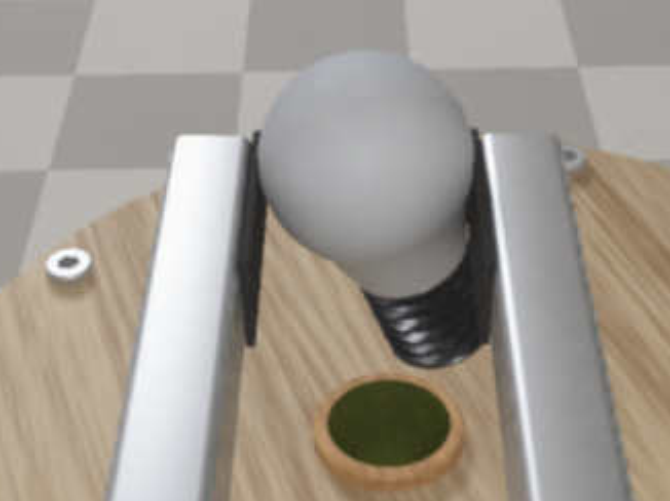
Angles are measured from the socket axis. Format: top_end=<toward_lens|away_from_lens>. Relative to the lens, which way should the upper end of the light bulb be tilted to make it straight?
top_end=away_from_lens

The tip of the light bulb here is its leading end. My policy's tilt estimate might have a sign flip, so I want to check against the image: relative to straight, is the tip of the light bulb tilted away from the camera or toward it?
The tip is tilted away from the camera.

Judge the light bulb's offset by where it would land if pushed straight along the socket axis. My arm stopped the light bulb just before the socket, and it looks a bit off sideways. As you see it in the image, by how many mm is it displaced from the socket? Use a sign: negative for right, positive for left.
-6 mm

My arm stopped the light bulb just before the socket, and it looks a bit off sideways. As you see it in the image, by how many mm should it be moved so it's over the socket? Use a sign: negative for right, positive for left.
+6 mm

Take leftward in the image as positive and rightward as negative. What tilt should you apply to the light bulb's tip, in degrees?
18.1°

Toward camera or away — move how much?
4 mm toward the camera.
